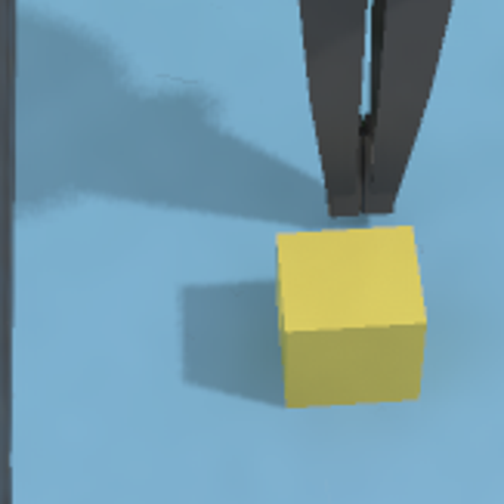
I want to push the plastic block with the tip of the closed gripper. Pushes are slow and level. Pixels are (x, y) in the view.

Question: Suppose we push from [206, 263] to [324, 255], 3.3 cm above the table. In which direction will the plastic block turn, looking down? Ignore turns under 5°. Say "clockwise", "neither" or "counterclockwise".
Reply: clockwise
